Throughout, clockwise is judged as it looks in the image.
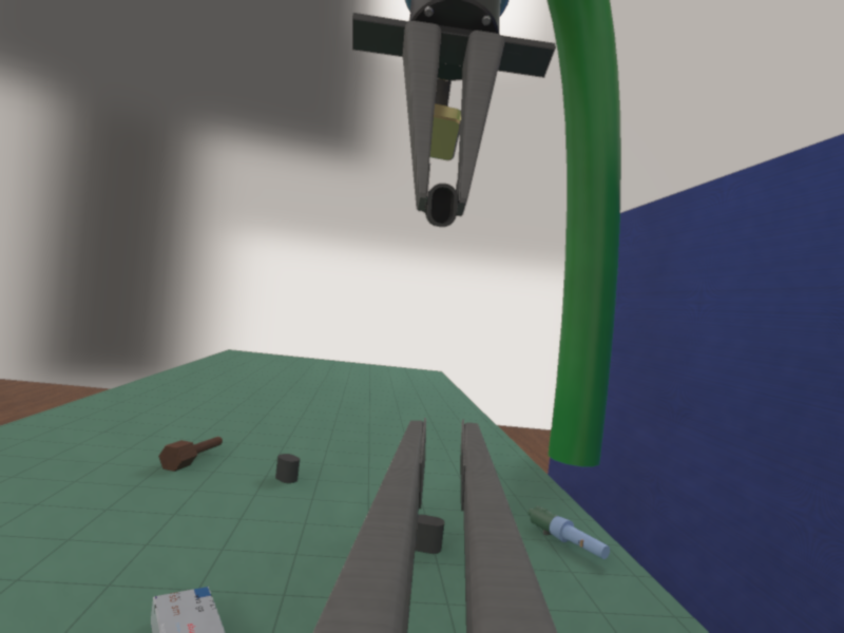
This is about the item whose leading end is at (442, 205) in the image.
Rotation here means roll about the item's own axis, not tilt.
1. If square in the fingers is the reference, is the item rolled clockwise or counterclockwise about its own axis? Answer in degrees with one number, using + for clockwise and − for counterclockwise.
-4.0
